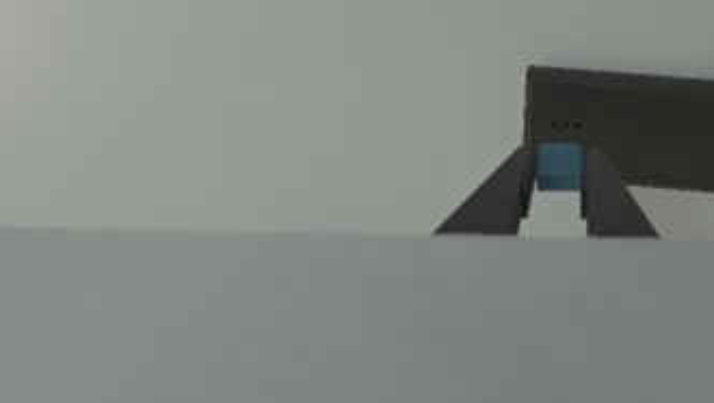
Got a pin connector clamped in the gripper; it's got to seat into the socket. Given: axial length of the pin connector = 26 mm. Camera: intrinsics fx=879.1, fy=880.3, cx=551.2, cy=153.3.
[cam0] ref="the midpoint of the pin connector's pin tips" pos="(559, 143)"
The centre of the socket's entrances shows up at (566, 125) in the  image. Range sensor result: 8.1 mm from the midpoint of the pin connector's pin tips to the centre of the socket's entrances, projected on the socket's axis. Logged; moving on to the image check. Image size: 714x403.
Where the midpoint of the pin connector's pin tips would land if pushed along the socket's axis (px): (562, 131)
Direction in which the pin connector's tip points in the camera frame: [0.01, -0.30, 0.95]
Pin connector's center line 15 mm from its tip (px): (559, 164)
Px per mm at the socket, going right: 4.4
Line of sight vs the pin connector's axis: 17°
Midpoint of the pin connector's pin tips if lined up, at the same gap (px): (563, 137)
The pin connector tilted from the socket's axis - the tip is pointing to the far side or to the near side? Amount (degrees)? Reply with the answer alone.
4° to the far side
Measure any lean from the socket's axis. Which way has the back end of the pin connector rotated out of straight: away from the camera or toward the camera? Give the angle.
Toward the camera, 4°
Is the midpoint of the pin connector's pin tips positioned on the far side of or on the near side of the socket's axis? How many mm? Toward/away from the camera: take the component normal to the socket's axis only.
1.5 mm to the far side
